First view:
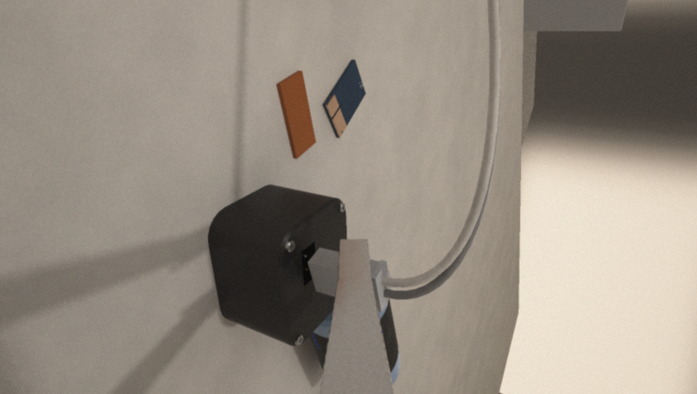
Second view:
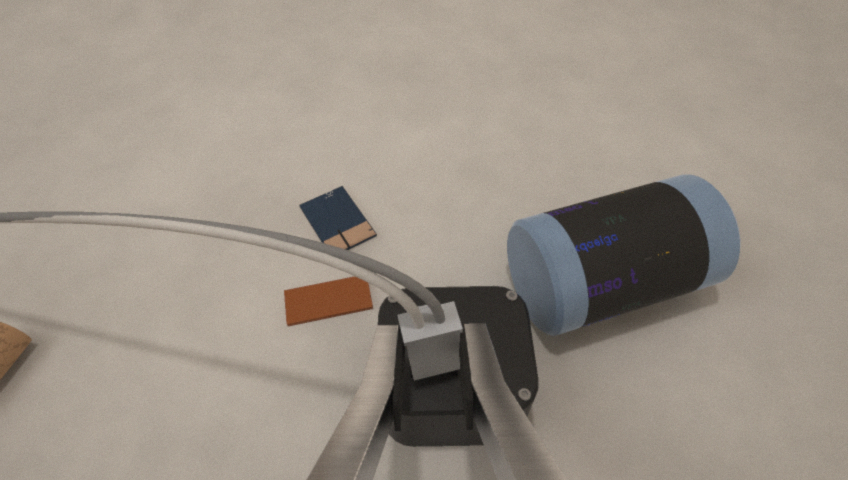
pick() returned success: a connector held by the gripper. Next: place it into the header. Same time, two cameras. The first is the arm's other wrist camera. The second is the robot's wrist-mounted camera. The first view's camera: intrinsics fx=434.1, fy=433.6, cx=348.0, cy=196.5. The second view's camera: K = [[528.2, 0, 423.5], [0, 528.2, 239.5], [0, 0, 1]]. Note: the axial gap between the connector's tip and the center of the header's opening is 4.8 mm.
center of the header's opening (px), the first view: (309, 263)
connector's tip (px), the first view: (317, 269)
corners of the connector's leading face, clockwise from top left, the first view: (319, 247), (326, 276), (315, 291), (306, 262)
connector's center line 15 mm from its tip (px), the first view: (351, 278)
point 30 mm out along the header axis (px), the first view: (379, 284)
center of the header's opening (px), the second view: (433, 363)
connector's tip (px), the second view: (434, 362)
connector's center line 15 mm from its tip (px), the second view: (431, 342)
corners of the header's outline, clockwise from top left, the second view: (410, 351), (456, 350), (457, 376), (410, 377)
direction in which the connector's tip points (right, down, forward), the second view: [0.06, 0.60, 0.80]
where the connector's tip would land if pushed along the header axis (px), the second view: (434, 368)
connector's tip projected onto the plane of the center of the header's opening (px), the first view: (306, 266)

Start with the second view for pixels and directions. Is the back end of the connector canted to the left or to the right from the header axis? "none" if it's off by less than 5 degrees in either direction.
none

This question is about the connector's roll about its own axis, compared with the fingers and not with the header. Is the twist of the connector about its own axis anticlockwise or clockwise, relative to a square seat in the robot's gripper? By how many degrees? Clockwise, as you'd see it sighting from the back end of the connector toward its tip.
13 degrees anticlockwise

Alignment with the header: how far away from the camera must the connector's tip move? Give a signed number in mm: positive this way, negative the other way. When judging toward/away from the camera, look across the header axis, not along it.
2

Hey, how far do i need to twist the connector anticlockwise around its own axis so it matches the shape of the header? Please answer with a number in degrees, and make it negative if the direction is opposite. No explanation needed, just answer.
-13

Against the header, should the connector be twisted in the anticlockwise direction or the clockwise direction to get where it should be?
clockwise
